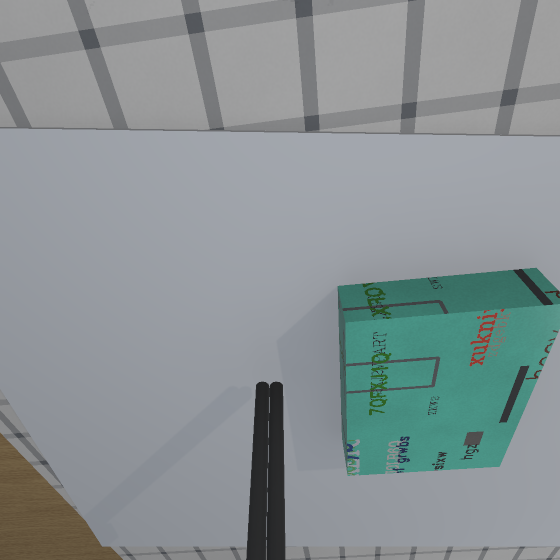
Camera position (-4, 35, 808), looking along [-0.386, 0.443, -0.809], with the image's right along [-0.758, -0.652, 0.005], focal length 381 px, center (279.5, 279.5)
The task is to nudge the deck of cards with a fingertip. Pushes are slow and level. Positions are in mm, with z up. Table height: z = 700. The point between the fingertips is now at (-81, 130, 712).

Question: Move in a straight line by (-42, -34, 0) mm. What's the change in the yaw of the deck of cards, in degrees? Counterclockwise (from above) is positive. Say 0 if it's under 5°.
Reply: 0

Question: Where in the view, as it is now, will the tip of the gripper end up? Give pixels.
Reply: (405, 390)

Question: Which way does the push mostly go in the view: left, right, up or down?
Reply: right

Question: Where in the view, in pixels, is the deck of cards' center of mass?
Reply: (428, 387)
